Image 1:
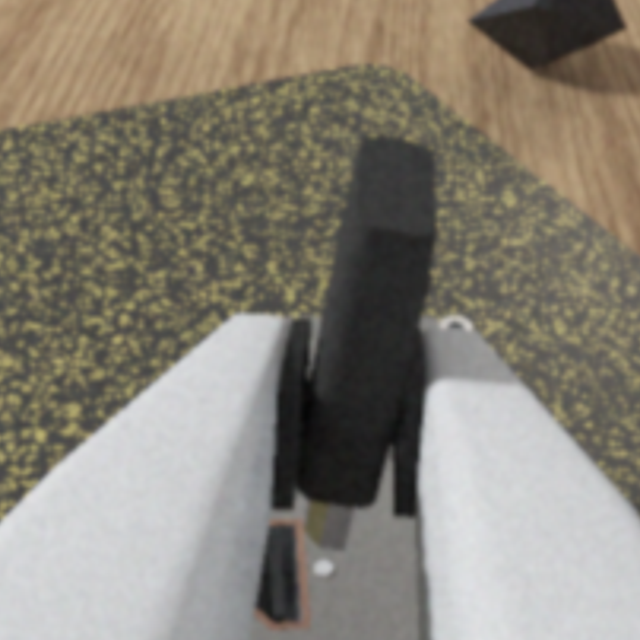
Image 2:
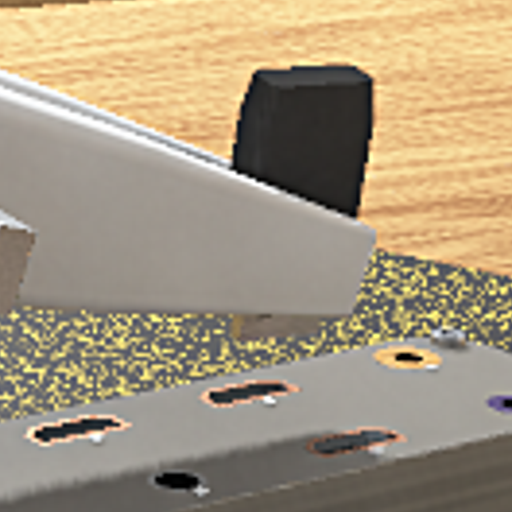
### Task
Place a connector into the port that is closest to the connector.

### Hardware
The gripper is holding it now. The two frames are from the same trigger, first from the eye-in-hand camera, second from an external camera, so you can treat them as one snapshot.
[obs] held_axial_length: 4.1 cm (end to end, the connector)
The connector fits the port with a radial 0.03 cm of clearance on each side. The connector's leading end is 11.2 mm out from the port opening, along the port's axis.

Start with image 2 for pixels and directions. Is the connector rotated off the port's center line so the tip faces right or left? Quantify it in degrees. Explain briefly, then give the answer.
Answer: Tip at [270, 332]
30 mm back along its center line: [301, 146]
If it were straight, that would be at [283, 139]
The difference has a component of 18.4 px right
At about 6.79 px/mm, that's 18.4 / 6.79 = 2.7 mm
Its rear end leans asin(2.7 / 30) = 5° that way, so its tip points left
So: 5° left
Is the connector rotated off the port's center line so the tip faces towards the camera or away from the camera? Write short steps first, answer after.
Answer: If it were straight, the connector would be seen about 72° from end-on
It's seen about 67° from end-on
Its rear end leans 72 - 67 = 5° towards the camera, so its tip points away from the camera
So: Away
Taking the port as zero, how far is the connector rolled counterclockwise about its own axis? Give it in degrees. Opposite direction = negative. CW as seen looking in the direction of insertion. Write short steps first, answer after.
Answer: Across its tip, its midline runs from [231, 336] to [310, 328]
Matched to the port, that would run from [234, 339] to [306, 326]
So it's rolled about 8° clockwise
So: -8
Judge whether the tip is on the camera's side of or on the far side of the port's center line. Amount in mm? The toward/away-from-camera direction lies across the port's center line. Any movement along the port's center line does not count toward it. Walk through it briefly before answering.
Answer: Image 2: tip at [270, 332], port at [246, 392]
Image 1: tip at [327, 503], port at [277, 572]
Let g be the gap along the axis, d the offset away from image 2's camera, and s the offset to the right in image 2
s ≈ 3.1 mm
In image 2 it looks 9.1 mm out along the axis: 0.94 g + 0.33 d = 9.1
In image 1 it looks 5.3 mm across the axis (right is positive): -0.8 d + 0.6 s = 5.3
Solving: g = 11.2 mm, d = -4.3 mm
So: 4.3 mm to the camera's side
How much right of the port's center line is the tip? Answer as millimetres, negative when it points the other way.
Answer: +3.1
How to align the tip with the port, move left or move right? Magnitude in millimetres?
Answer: 3.1 mm left
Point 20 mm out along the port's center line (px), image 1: [280, 442]
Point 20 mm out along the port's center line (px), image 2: [254, 266]
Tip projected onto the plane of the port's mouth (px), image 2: [266, 403]
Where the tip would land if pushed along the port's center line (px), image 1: [322, 573]
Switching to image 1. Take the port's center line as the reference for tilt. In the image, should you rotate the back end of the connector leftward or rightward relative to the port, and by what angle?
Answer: Leftward, 7°
